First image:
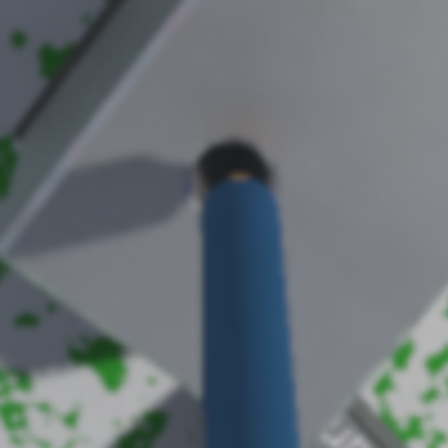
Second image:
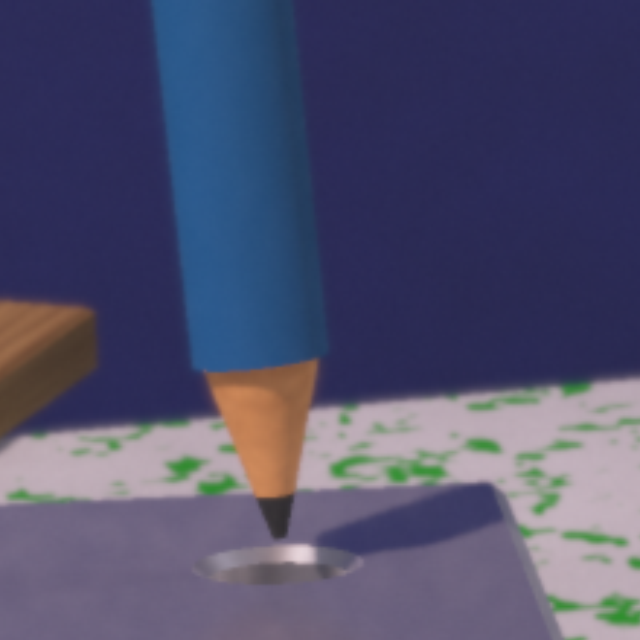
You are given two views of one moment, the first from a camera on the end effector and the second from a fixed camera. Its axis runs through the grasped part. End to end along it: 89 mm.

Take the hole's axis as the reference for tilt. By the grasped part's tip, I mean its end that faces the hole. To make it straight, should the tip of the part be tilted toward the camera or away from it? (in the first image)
The tip should be tilted 5° away from the camera.
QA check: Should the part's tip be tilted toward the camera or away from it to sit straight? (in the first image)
The tip should be tilted 5° away from the camera.
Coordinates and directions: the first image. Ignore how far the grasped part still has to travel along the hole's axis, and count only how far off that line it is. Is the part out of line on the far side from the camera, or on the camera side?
On the camera side, 1 mm.
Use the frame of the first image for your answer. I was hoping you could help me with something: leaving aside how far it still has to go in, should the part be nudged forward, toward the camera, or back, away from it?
back
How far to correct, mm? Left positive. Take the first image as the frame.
1 mm
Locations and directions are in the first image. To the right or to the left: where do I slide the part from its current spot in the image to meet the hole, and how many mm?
To the left, 1 mm
